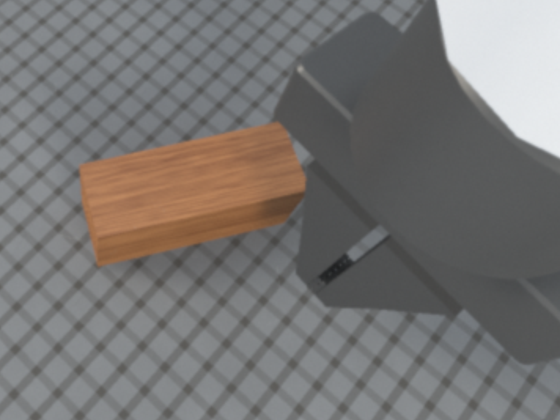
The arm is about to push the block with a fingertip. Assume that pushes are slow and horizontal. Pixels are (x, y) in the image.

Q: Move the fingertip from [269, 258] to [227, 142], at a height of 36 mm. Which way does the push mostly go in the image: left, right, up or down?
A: up

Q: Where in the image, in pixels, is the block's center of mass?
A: [187, 195]

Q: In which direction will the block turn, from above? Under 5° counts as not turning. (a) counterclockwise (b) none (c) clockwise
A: a
